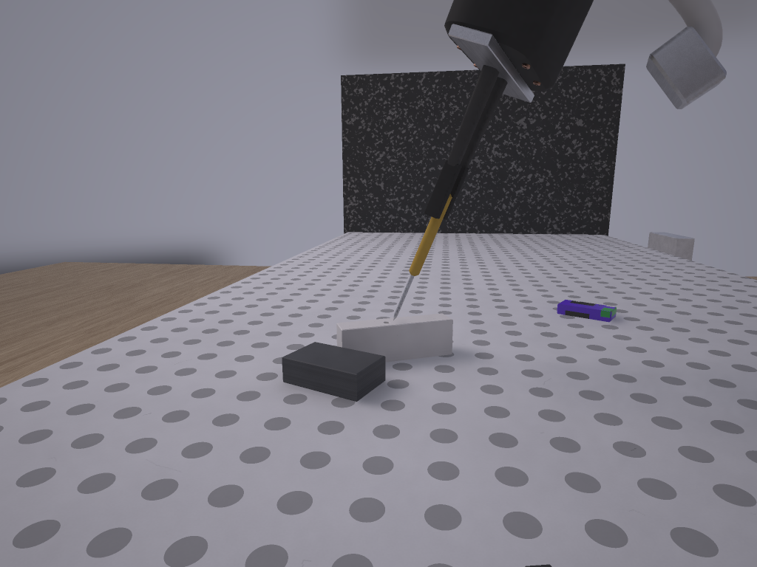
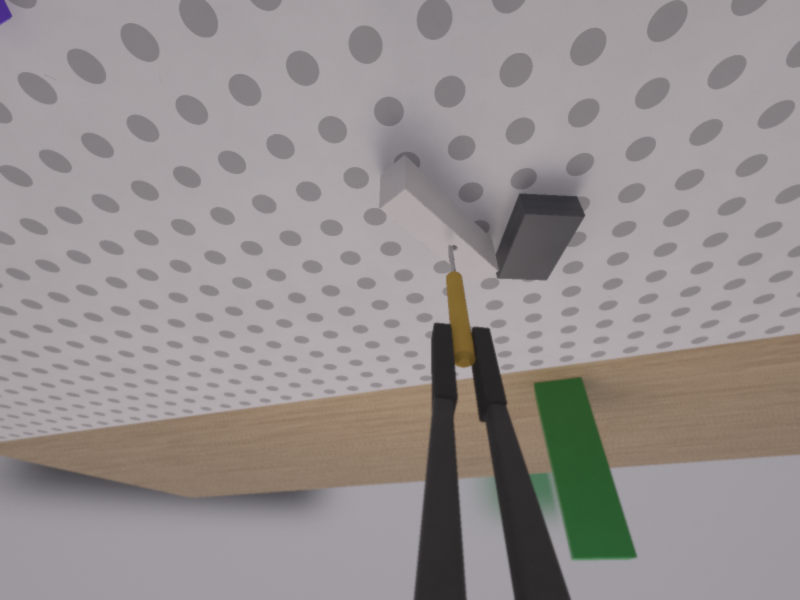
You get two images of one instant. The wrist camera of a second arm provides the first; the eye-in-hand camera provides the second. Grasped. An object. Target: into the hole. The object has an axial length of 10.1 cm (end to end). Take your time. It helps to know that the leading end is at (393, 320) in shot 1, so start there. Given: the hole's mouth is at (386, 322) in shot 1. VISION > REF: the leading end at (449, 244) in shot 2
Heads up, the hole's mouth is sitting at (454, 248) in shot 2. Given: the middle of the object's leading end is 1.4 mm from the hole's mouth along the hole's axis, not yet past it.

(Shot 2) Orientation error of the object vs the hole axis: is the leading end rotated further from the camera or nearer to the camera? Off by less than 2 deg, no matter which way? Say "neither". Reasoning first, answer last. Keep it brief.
If it were straight, the object would be seen about 46° from end-on
It's seen about 24° from end-on
Its back end leans 46 - 24 = 22° nearer to the camera, so its leading end points further from the camera
=> further

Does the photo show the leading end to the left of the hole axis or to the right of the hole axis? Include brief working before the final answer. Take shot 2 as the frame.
Leading end at (449, 244), hole at (454, 248)
Gap along the axis ≈ 1.4 mm
Pushed straight in, it lands at (449, 242)
Its miss has a component of 3.7 px to the left
Scale that way ≈ 1.75 px/mm
Offset = 3.7 / 1.75 = 2.1 mm
=> left

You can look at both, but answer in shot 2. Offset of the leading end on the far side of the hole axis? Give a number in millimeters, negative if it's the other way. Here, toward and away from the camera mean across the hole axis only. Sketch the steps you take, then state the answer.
Shot 2: leading end at (449, 244), hole at (454, 248)
Shot 1: leading end at (393, 320), hole at (386, 322)
Let g be the gap along the axis, d the offset away from shot 2's camera, and s the offset to the right in shot 2
s ≈ -2.1 mm
In shot 2 it looks -2.3 mm out along the axis: 0.73 g + 0.69 d = -2.3
In shot 1 it looks 5.1 mm across the axis (right is positive): -0.97 d - 0.25 s = 5.1
Solving: g = 1.3 mm, d = -4.7 mm
=> -4.7
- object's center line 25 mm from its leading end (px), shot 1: (406, 290)
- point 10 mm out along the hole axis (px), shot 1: (386, 309)
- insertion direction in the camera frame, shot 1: [0.00, 0.98, 0.21]
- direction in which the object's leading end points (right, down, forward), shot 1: [-0.36, 0.89, 0.29]
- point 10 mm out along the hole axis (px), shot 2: (455, 260)
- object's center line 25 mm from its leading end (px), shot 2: (452, 264)
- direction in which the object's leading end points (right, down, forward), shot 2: [0.06, -0.53, 0.85]
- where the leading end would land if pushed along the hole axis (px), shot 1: (393, 322)
